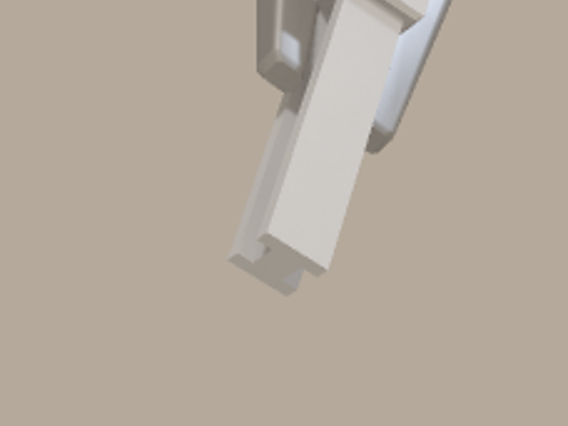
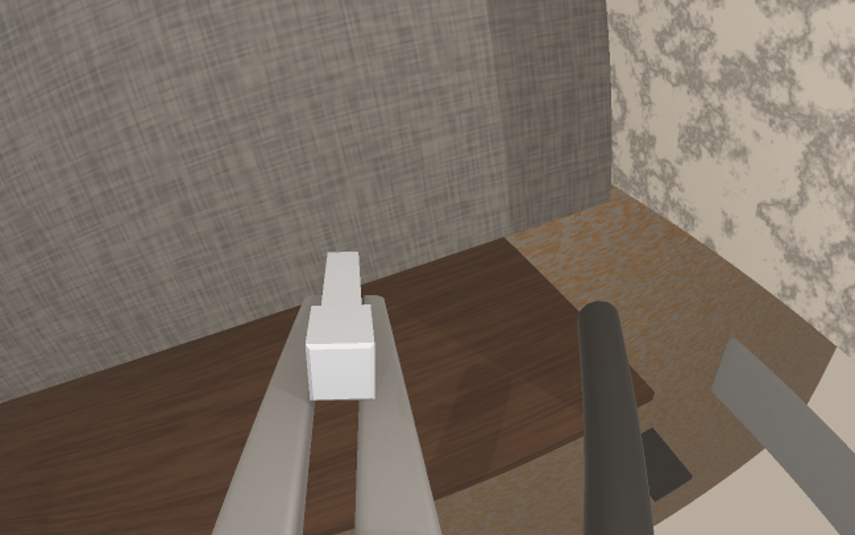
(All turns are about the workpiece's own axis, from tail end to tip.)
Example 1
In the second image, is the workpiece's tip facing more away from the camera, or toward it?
Away
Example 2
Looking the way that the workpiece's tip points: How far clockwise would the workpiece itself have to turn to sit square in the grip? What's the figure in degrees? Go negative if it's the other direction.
0
